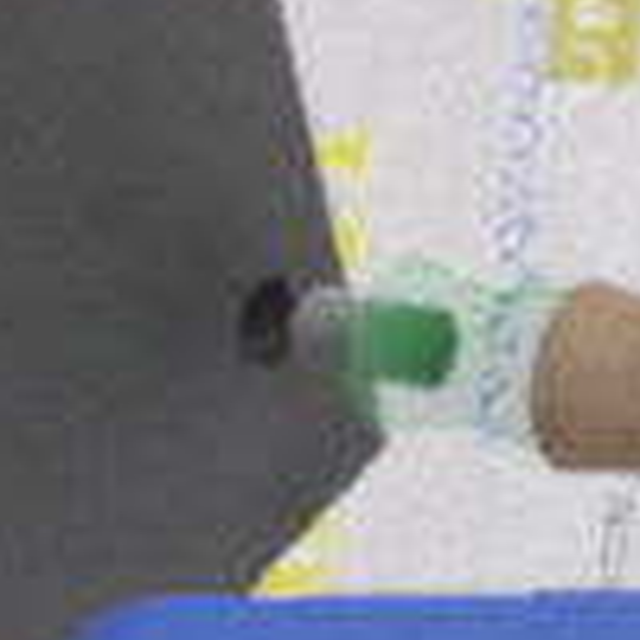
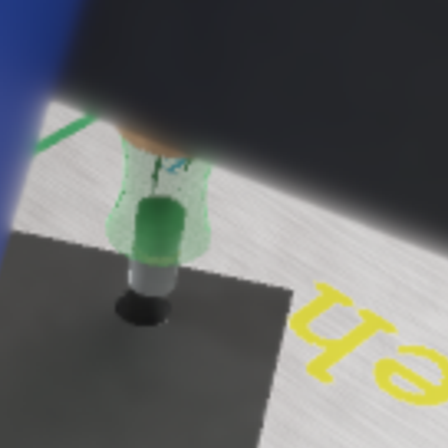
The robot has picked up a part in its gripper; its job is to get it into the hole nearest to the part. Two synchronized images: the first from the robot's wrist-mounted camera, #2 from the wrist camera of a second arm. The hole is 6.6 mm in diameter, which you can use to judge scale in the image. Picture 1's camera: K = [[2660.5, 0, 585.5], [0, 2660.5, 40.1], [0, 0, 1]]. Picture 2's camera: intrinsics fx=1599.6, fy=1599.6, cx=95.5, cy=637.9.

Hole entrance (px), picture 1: [269, 325]
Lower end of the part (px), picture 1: [314, 326]
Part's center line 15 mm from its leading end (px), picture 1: [492, 359]
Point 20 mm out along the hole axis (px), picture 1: [506, 370]
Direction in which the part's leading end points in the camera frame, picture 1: [-0.86, -0.09, 0.51]
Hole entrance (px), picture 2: [142, 307]
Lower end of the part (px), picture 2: [151, 282]
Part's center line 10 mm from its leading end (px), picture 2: [161, 213]
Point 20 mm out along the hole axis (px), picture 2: [161, 167]
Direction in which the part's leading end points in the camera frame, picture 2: [-0.08, 0.62, 0.78]
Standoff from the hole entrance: 2.9 mm
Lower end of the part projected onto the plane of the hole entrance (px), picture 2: [149, 301]
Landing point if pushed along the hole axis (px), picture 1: [281, 320]
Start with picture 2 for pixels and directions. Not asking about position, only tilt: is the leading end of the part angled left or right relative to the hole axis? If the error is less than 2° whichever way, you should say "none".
none
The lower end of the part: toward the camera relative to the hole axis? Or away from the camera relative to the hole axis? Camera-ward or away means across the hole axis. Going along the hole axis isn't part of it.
Away
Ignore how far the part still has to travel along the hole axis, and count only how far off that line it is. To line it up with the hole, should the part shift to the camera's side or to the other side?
the camera's side
